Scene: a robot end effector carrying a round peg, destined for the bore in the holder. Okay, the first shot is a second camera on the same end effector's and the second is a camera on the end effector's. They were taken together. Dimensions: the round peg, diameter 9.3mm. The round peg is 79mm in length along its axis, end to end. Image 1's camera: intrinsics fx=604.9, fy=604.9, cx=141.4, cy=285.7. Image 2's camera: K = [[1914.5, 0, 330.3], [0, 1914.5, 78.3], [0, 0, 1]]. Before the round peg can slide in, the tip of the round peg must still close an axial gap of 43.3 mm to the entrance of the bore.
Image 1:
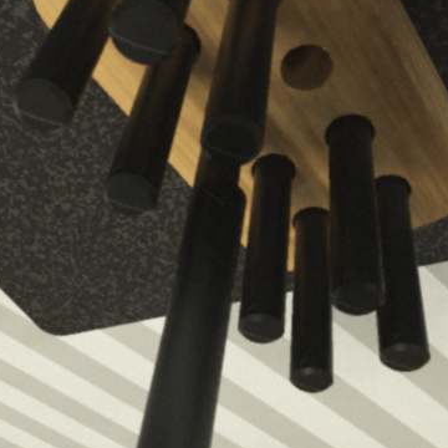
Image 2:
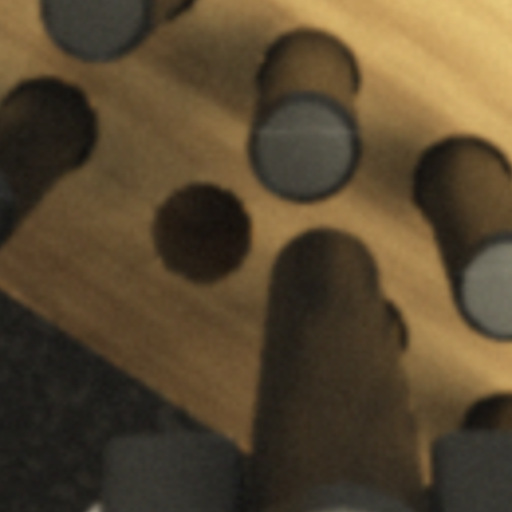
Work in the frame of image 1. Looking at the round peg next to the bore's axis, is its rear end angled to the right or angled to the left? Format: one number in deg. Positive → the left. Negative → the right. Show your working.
Tip at [220, 195]
30 mm back along its center line: [193, 338]
If it were straight, that would be at [198, 334]
The difference has a component of 4.4 px to the left
At about 7.03 px/mm, that's 4.4 / 7.03 = 0.6 mm
Its rear end leans asin(0.6 / 30) = 1° that way, so its tip points to the right
Final answer: 1
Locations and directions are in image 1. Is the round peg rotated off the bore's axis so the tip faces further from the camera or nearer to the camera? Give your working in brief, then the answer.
If it were straight, the round peg would be seen about 41° from end-on
It's seen about 43° from end-on
Its rear end leans 43 - 41 = 2° further from the camera, so its tip points nearer to the camera
Final answer: nearer
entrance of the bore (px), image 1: [305, 68]
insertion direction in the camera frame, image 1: [0.19, -0.75, 0.63]
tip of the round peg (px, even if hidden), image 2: [324, 279]
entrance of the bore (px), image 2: [202, 233]
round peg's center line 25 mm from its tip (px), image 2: [327, 340]
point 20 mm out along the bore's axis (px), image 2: [189, 272]
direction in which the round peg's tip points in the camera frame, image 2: [-0.01, -0.07, 1.00]
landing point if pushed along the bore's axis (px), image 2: [324, 193]
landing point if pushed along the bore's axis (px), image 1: [241, 66]
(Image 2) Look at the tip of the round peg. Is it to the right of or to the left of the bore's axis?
right
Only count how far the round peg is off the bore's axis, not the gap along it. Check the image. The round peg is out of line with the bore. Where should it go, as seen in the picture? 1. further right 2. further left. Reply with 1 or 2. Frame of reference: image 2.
2
